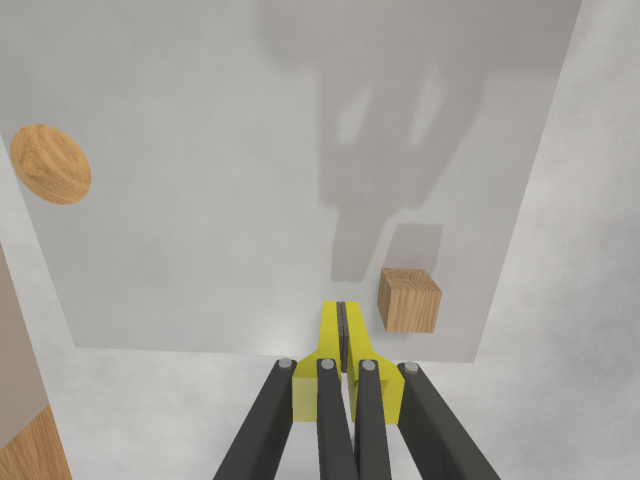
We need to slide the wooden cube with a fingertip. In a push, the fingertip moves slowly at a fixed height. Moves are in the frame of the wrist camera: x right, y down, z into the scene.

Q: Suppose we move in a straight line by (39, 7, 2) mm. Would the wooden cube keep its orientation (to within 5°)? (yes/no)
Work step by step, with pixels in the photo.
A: The push goes from (339, 318) to (412, 330).
In the photo, it goes mostly right.
The center of mass is at (406, 299). Projected to the push's height, it's at (410, 307).
The push's line passes below the center of mass.
Pushing right, below the center of mass, turns it counterclockwise.
Answer: no
